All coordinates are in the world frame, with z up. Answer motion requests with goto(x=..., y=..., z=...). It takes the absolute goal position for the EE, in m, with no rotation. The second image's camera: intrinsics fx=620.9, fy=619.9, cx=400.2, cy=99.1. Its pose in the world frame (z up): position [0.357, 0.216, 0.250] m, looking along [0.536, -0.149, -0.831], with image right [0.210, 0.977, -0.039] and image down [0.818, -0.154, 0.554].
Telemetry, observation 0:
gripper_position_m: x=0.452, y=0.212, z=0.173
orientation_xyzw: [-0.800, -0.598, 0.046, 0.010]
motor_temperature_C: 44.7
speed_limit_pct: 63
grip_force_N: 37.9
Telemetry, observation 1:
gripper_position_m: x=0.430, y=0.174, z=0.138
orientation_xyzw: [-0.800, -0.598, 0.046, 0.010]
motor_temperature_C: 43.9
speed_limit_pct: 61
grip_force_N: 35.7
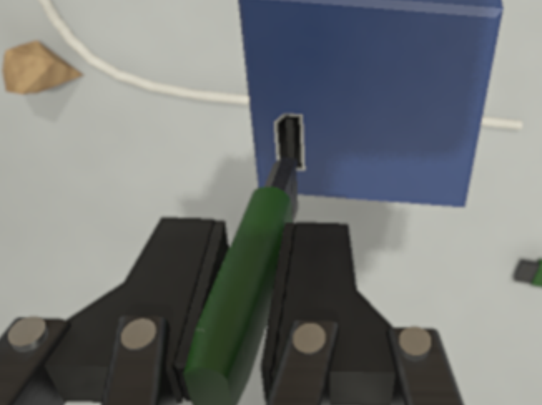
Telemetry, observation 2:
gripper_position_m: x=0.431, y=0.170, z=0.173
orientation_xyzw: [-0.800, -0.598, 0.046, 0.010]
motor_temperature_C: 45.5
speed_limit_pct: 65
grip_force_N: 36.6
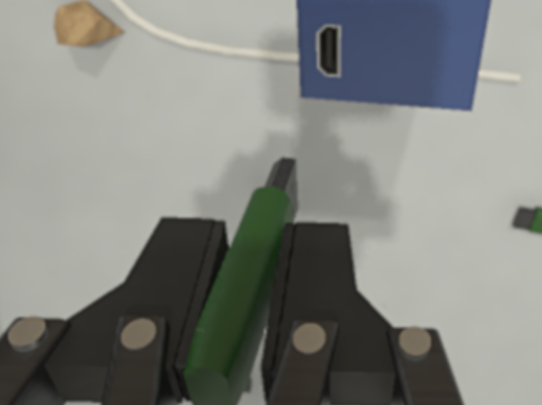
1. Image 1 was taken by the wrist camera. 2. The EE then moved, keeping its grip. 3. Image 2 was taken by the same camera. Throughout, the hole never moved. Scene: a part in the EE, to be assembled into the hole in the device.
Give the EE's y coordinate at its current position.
0.170
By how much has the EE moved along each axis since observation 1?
x=0.001, y=-0.004, z=0.035
